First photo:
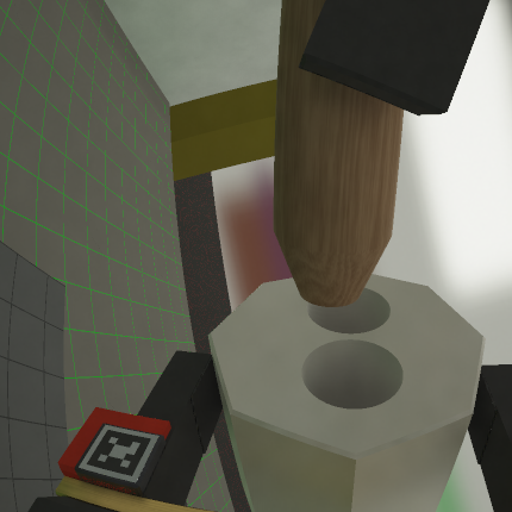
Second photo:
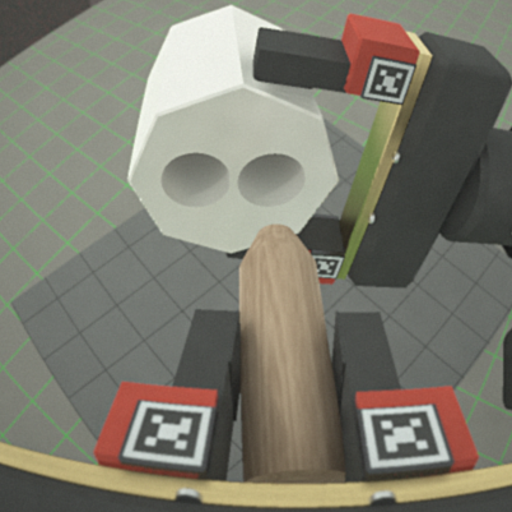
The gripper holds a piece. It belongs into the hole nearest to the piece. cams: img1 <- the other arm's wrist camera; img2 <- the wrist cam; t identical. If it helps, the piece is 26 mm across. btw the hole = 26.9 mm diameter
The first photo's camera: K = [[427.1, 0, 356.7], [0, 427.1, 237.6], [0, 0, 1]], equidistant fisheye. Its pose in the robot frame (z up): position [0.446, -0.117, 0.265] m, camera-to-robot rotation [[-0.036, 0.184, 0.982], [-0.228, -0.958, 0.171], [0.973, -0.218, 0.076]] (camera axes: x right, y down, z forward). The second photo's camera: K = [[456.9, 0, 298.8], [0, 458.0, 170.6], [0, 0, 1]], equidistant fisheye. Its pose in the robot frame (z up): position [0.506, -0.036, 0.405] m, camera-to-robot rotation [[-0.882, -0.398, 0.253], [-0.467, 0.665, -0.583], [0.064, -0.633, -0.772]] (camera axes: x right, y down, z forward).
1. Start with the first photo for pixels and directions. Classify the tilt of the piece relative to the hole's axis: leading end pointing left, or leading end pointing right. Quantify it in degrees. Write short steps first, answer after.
Leading end at (329,292)
30 mm back along its center line: (336,164)
If it were straight, that would be at (333,167)
The difference has a component of 2.6 px right
At about 4.85 px/mm, that's 2.6 / 4.85 = 0.5 mm
Its tail end leans asin(0.5 / 30) = 1° that way, so its leading end points left
=> 1 degree left
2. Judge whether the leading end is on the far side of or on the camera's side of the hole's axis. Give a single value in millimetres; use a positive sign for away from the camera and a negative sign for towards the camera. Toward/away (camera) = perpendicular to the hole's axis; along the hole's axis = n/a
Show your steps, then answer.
The first photo: leading end at (329,292), hole at (352,371)
The second photo: leading end at (275,238), hole at (271,181)
Let g be the gap along the axis, d the offset away from the first photo's camera, and s the offset to the right in the first photo
s ≈ -6.5 mm
In the first photo it looks 18.0 mm out along the axis: 0.72 g + 0.69 d + 0.03 s = 18.0
In the second photo it looks -2.7 mm across the axis (right is positive): -0.95 d + 0.3 s = -2.7
Solving: g = 24.5 mm, d = 0.8 mm
=> 0.8
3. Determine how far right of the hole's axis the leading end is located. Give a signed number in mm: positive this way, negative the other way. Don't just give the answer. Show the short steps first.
Leading end at (329,292), hole at (352,371)
Gap along the axis ≈ 24.4 mm
Pushed straight in, it lands at (328,368)
Its miss has a component of 24.4 px left
Scale that way ≈ 3.78 px/mm
Offset = 24.4 / 3.78 = 6.5 mm
=> -6.5
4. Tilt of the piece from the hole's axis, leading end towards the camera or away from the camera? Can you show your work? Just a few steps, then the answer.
Leading end at (329,292)
30 mm back along its center line: (336,164)
If it were straight, that would be at (333,167)
The difference has a component of 3.7 px away from the camera
At about 1.36 px/mm, that's 3.7 / 1.36 = 2.7 mm
Its tail end leans asin(2.7 / 30) = 5° that way, so its leading end points towards the camera
=> towards
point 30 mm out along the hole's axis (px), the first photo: (358,274)
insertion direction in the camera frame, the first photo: [-0.05, 0.90, 0.43]
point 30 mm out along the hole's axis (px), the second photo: (283,237)
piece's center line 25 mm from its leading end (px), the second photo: (279,292)
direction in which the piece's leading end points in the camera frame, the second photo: [-0.09, -0.60, 0.80]
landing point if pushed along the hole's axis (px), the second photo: (267,193)
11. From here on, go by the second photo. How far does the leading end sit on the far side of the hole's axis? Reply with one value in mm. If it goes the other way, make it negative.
5.9
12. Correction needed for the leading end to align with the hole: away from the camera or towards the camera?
towards
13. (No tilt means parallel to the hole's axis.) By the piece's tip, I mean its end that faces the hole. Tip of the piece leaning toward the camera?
No
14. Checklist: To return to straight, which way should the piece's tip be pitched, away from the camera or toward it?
The tip should be pitched 3° toward the camera.
